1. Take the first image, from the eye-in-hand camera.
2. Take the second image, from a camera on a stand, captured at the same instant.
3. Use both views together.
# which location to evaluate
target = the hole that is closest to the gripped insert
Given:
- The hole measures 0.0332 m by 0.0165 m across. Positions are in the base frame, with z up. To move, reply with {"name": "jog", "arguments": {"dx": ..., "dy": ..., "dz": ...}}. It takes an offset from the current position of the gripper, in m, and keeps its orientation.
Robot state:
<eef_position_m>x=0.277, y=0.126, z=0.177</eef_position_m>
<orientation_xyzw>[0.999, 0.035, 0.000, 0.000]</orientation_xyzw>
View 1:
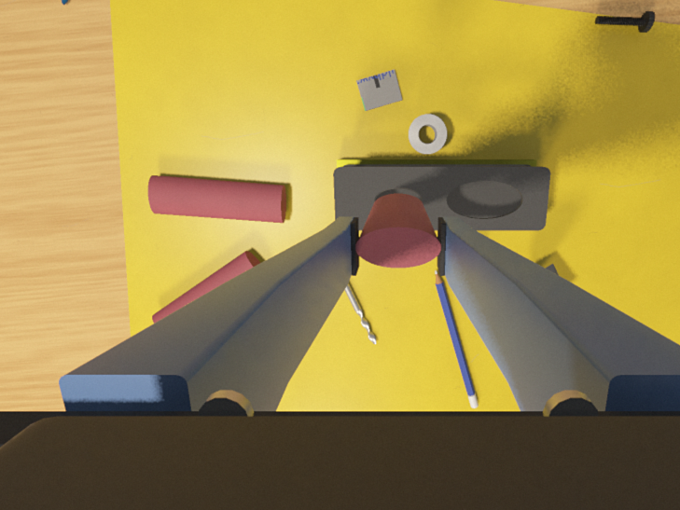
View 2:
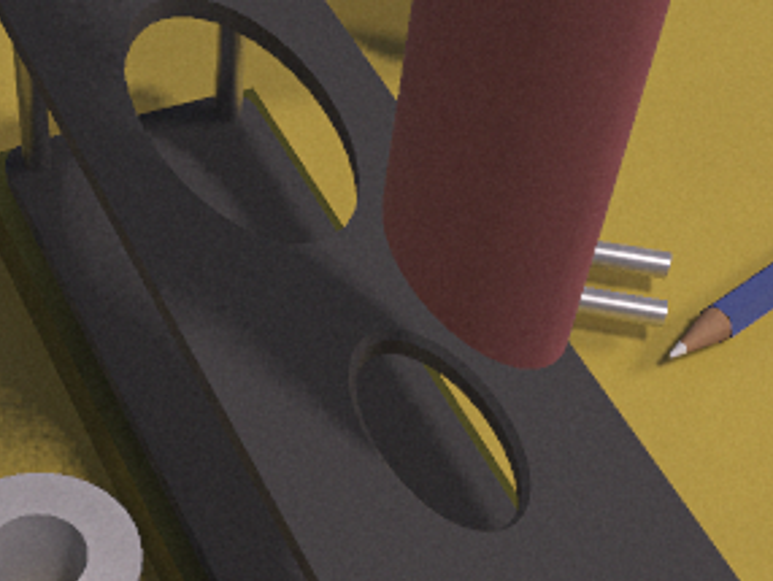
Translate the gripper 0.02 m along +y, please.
{"name": "jog", "arguments": {"dx": 0.000, "dy": 0.020, "dz": 0.000}}
